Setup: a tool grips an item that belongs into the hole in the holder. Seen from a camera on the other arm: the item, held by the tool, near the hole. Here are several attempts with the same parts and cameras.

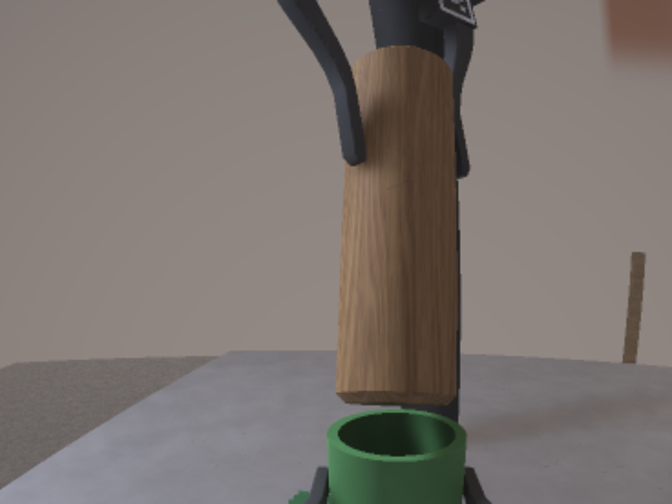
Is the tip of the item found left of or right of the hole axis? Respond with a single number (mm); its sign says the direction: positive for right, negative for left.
-0.3

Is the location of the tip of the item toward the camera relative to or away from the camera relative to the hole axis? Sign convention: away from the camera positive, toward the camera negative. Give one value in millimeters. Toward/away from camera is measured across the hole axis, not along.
-2.2

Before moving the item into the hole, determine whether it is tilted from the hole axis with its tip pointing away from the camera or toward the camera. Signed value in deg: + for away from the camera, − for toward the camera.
-20.7

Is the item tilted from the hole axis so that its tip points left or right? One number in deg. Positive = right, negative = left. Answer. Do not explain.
-0.8
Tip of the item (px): (395, 404)
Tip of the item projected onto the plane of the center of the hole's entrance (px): (395, 435)

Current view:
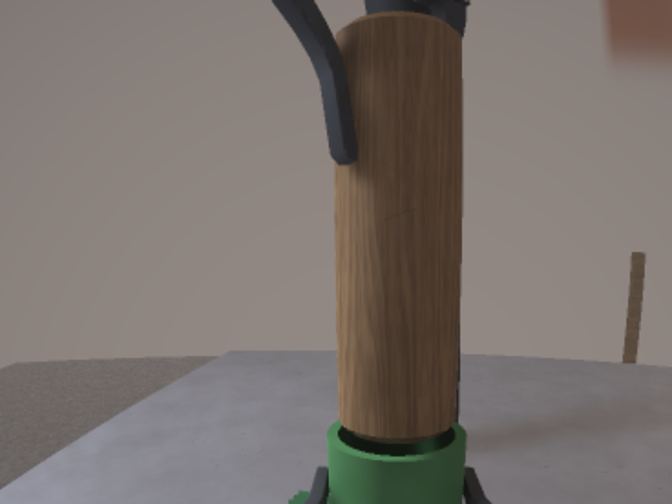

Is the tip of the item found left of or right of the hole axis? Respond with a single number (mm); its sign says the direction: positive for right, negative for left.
0.0

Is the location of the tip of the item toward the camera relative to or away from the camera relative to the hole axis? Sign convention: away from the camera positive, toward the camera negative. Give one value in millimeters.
0.0

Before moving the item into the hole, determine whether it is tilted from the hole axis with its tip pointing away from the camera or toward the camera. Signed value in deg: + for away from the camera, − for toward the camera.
0.0

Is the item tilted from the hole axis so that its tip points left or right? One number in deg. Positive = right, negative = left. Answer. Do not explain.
0.0
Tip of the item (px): (396, 424)
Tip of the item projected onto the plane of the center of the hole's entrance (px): (396, 432)

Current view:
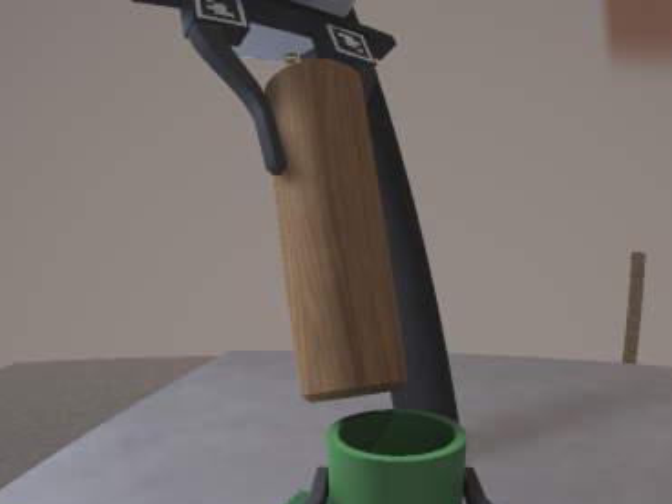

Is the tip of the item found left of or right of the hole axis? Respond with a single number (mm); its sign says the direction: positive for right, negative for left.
-9.6

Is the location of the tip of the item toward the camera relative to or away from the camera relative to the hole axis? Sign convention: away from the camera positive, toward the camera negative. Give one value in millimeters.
10.3

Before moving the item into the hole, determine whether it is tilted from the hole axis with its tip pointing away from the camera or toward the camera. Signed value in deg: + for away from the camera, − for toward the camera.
-16.2

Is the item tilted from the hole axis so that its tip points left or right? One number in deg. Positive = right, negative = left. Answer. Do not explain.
7.9
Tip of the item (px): (355, 396)
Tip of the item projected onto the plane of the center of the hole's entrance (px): (355, 416)

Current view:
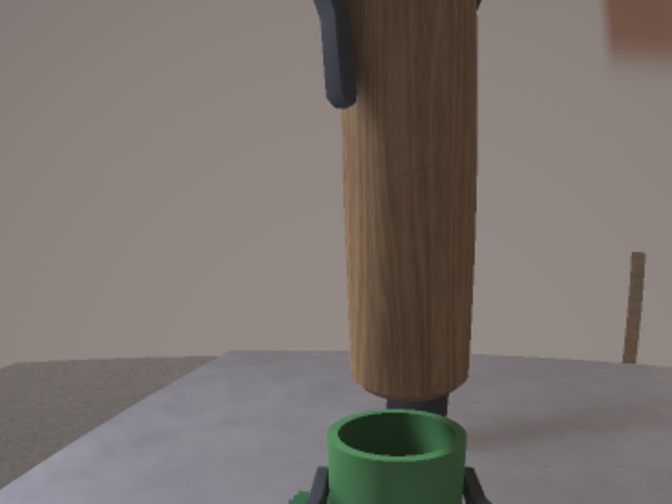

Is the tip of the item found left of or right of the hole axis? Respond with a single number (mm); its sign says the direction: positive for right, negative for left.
2.7

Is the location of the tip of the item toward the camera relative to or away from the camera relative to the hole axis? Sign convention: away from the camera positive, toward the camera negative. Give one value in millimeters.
2.5

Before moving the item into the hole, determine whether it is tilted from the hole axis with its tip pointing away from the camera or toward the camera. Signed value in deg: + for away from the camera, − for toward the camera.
9.3

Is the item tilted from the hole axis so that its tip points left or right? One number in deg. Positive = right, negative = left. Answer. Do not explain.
0.5
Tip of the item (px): (409, 378)
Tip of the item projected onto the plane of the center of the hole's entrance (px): (408, 428)

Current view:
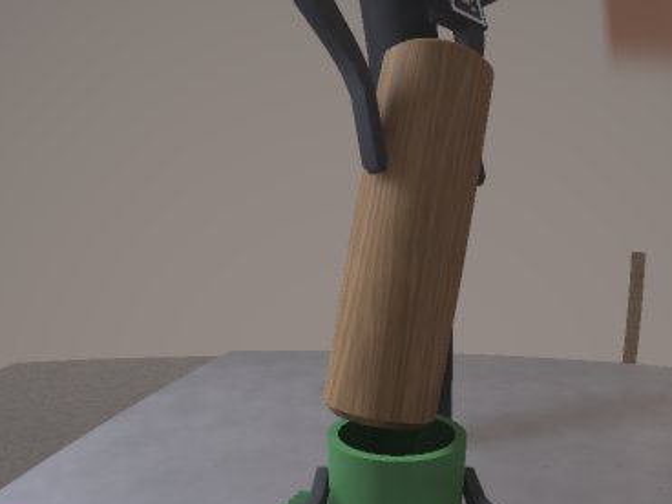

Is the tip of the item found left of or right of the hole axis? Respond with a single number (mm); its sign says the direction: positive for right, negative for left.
-4.3

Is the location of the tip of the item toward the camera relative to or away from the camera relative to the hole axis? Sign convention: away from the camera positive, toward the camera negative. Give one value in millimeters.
3.1

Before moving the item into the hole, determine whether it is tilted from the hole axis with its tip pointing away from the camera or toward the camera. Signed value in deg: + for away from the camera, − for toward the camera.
-8.2

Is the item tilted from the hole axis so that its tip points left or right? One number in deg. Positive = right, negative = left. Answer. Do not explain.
-9.5
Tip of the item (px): (377, 416)
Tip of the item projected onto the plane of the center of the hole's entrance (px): (377, 427)

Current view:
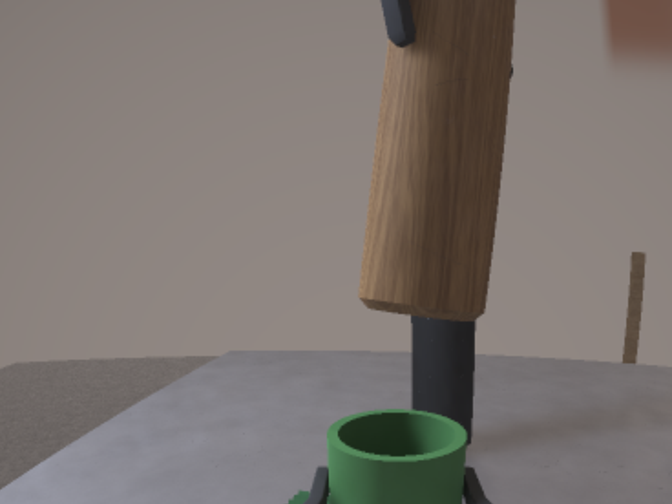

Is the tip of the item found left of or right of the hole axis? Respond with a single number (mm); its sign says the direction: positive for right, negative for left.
4.6

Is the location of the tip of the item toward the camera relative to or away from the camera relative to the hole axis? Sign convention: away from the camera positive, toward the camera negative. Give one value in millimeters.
-2.8

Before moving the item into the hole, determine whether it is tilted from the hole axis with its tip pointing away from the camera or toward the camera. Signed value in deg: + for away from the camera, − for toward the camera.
-5.2

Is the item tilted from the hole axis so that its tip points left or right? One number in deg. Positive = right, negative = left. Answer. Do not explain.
-6.1
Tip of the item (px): (420, 313)
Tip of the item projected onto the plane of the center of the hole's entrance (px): (417, 437)

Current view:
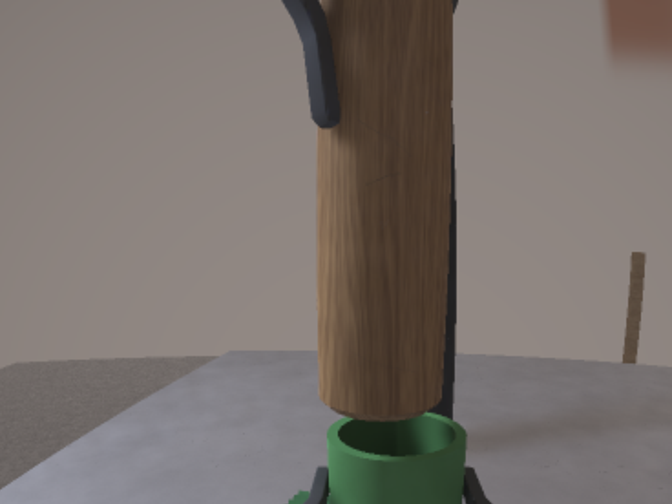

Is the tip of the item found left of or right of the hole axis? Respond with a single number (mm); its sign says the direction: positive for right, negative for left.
-3.7

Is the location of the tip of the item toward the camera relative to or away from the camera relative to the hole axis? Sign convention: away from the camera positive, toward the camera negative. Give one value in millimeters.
-3.7

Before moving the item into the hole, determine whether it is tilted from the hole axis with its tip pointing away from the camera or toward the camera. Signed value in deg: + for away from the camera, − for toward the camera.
1.0

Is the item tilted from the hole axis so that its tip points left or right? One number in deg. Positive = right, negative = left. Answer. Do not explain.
-1.0
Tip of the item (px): (380, 402)
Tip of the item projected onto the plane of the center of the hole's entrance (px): (380, 438)

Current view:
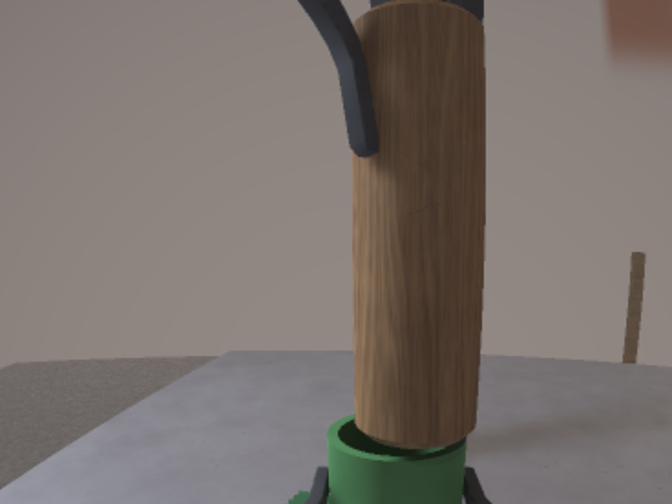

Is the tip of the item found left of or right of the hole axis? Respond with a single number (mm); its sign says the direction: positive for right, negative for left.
4.1

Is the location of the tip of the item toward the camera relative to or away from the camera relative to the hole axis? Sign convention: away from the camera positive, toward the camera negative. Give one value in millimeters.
-4.3

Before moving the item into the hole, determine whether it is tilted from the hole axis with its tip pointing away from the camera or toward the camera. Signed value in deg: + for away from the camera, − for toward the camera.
0.0

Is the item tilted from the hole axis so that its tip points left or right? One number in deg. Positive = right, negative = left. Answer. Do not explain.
0.0
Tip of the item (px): (415, 429)
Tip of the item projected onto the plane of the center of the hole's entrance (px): (415, 439)
